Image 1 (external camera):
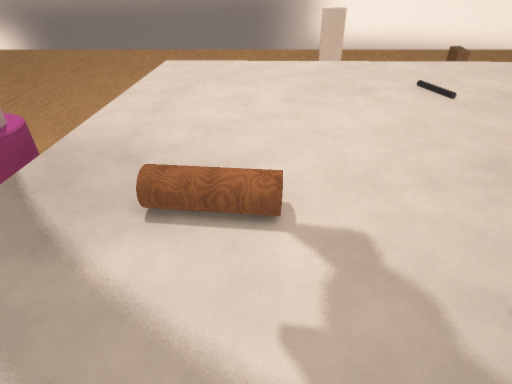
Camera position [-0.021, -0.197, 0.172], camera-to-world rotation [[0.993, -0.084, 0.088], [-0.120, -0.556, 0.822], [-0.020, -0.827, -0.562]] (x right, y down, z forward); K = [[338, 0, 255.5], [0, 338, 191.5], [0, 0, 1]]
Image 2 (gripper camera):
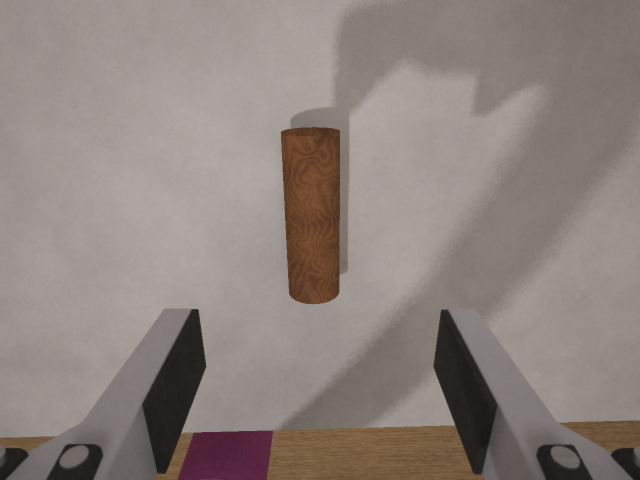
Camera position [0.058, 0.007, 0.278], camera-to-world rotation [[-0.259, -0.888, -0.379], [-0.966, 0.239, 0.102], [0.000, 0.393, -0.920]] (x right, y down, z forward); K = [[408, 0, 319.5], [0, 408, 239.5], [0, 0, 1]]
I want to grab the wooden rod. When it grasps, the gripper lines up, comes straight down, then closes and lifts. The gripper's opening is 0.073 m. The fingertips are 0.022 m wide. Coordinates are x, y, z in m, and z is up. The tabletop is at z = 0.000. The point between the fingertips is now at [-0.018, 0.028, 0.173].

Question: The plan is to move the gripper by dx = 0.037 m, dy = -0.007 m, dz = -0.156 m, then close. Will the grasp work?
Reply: Yes.
